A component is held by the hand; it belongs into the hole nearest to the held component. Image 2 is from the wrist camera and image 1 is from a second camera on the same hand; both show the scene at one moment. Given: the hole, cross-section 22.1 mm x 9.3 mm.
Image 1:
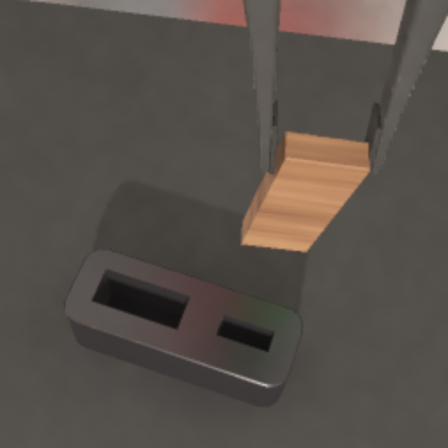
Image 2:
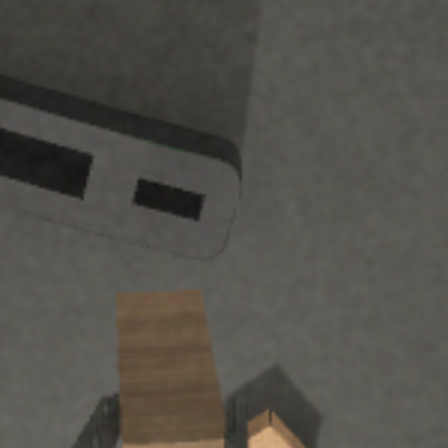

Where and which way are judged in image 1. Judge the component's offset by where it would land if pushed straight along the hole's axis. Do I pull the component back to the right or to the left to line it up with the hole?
left
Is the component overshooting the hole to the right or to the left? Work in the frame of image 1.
right
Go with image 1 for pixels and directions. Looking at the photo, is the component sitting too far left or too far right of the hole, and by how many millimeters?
Too far right, 2.4 mm
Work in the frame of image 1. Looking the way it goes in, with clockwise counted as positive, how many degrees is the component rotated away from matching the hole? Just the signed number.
-15.7
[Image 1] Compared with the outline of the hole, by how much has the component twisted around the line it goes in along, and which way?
Anticlockwise, 15.7°.
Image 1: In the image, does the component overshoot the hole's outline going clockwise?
No.
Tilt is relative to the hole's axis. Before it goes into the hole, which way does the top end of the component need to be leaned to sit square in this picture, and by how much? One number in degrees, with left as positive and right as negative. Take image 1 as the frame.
8.0°
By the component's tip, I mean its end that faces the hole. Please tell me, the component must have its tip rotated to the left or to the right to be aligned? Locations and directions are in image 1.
To the right.
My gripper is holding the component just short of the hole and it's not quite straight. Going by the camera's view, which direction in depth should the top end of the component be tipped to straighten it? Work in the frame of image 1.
Away from the camera
